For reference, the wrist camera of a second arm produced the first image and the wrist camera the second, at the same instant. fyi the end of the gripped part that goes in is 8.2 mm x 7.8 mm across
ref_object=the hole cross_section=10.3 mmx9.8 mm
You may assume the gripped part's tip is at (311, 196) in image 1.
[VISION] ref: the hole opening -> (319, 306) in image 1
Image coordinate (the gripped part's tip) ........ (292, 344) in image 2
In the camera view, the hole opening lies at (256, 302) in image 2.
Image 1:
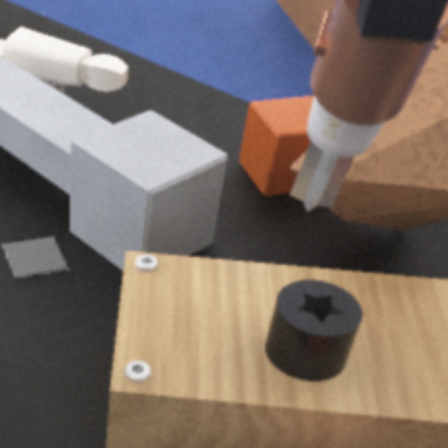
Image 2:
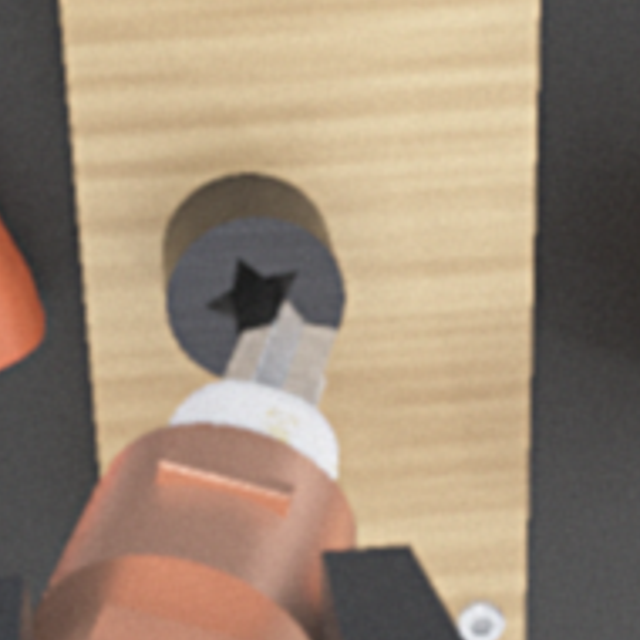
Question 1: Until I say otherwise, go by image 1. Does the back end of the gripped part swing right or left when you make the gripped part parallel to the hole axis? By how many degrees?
left, 6 degrees
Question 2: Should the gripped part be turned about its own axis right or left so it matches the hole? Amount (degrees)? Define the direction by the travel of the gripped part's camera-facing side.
right, 13 degrees
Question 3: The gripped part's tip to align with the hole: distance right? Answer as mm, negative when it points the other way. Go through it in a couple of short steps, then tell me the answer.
Tip at (311, 196), hole at (319, 306)
Gap along the axis ≈ 26.1 mm
Pushed straight in, it lands at (284, 299)
Its miss has a component of 35.4 px left
Scale that way ≈ 4.76 px/mm
Offset = 35.4 / 4.76 = 7.4 mm
Final answer: +7.4
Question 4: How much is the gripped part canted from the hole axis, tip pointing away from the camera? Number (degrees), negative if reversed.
+14
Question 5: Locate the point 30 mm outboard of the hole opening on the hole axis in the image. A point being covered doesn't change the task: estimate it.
(356, 186)
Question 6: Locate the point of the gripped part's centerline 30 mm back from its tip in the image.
(364, 71)
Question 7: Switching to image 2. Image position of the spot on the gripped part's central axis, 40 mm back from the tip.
(188, 627)
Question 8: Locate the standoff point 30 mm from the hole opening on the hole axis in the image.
(284, 442)
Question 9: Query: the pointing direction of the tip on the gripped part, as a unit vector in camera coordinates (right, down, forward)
[0.16, -0.42, 0.89]
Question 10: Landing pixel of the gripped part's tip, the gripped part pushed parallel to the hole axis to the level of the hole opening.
(266, 234)
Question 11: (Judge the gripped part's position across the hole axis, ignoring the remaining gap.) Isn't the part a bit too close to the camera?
Yes
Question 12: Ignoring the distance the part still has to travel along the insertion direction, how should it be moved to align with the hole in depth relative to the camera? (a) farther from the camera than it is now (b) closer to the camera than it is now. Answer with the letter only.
a
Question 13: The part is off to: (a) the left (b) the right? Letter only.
b
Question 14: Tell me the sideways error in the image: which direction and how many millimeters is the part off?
Right, 2.4 mm
